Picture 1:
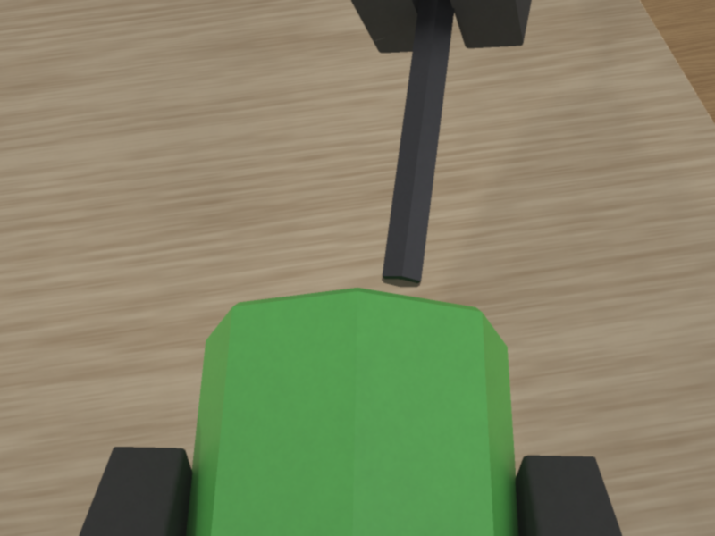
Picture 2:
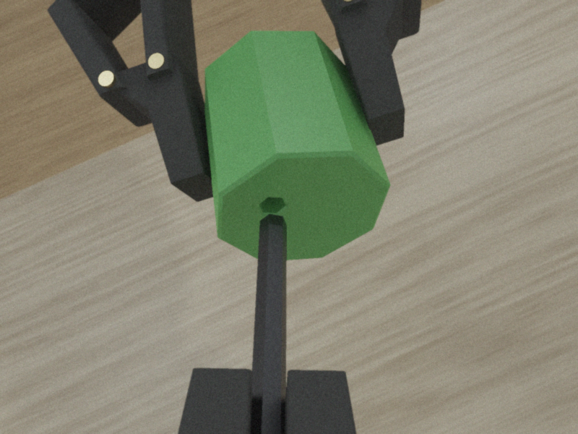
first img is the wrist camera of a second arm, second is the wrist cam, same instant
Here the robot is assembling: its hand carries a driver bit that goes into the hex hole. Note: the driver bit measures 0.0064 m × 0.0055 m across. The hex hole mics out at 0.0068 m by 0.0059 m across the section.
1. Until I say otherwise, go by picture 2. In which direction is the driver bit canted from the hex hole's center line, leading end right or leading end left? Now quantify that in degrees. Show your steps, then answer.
Leading end at x=273, y=222
30 mm back along its center line: x=270, y=333
If it were straight, that would be at x=295, y=341
The difference has a component of 22.8 px left
At about 5.12 px/mm, that's 22.8 / 5.12 = 4.5 mm
Its tail end leans asin(4.5 / 30) = 9° that way, so its leading end points right
Answer: Right, 9 degrees
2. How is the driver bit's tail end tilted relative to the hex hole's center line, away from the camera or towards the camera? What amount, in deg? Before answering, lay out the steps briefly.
If it were straight, the driver bit would be seen about 53° from end-on
It's seen about 45° from end-on
Its tail end leans 53 - 45 = 8° towards the camera, so its leading end points away from the camera
Answer: Towards, 8 degrees
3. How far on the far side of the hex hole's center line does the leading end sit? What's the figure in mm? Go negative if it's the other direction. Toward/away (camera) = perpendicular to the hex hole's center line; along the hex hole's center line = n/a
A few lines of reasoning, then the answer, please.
Picture 2: leading end at x=273, y=222, hex hole at x=272, y=206
Picture 1: leading end at x=400, y=283, hex hole at x=398, y=326
Let g be the gap along the axis, d the offset away from picture 2's camera, and s the offset to the right in picture 2
s ≈ -0.5 mm
In picture 2 it looks 3.5 mm out along the axis: 0.78 g + 0.62 d = 3.5
In picture 1 it looks 6.1 mm out along the axis: 0.95 g - 0.3 d - 0.04 s = 6.1
Solving: g = 5.9 mm, d = -1.7 mm
Answer: -1.7
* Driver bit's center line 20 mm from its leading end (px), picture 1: x=417, y=152
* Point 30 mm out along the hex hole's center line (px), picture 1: x=398, y=144
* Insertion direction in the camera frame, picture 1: [-0.02, 0.93, -0.38]
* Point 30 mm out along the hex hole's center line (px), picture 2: x=293, y=318
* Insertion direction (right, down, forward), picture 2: [-0.16, -0.78, 0.60]
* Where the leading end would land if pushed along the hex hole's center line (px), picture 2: x=269, y=202
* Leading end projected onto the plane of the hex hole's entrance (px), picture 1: x=401, y=322
